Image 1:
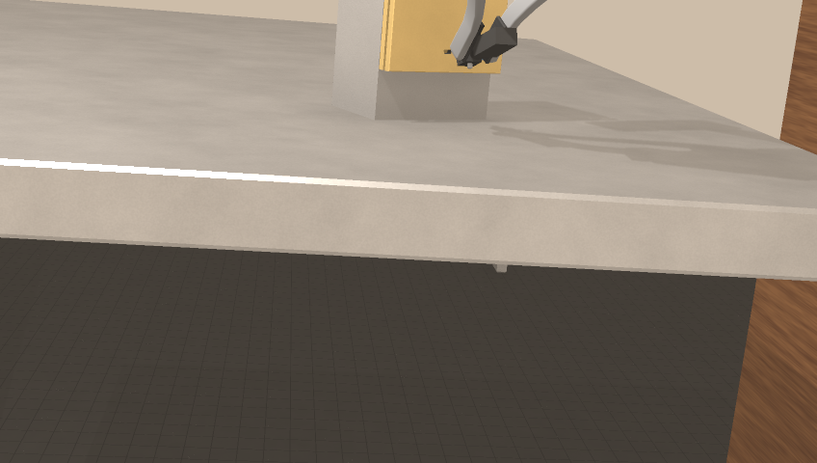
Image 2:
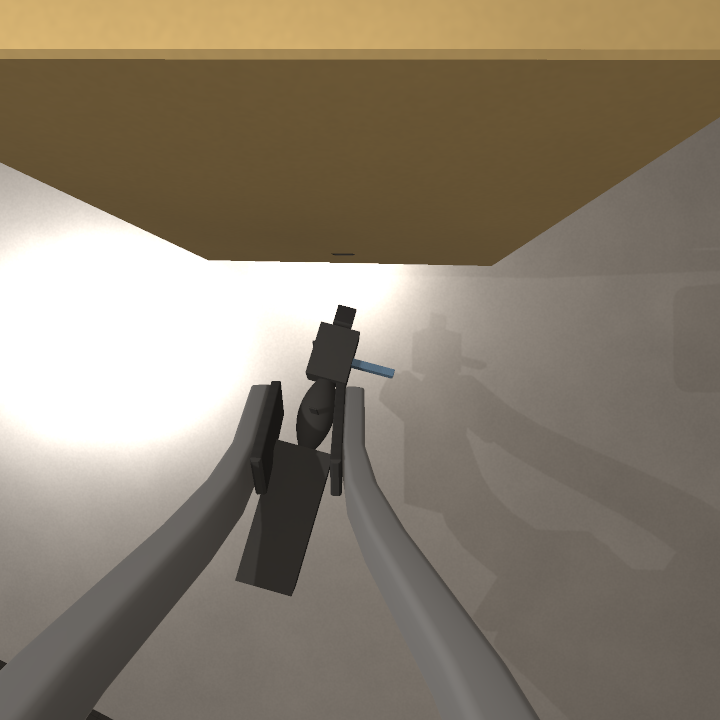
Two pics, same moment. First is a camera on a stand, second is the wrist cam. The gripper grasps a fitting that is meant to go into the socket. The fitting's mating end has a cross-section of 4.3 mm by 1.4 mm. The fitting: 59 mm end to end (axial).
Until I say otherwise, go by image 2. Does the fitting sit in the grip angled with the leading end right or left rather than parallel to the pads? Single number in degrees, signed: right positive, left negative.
14
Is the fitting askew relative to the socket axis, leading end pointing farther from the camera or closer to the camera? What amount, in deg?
Farther, 18 degrees
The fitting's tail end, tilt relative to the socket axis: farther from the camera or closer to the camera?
Closer
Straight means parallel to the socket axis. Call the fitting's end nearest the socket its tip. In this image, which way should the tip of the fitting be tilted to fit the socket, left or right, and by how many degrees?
Left, 14 degrees
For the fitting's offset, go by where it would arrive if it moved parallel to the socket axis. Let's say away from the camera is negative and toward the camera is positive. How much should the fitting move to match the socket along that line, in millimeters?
+4 mm
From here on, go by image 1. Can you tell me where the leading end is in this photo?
(460, 61)
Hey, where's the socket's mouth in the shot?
(447, 51)
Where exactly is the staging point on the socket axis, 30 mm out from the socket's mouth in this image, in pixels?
(480, 58)
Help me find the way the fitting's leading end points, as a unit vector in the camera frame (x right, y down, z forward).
[-0.31, 0.06, 0.95]
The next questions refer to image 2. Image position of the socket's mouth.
(343, 254)
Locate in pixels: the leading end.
(347, 307)
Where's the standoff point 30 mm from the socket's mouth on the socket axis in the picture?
(339, 391)
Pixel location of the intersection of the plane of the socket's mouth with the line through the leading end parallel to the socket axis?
(348, 257)
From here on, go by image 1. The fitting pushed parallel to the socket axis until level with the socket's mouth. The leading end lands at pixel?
(448, 59)
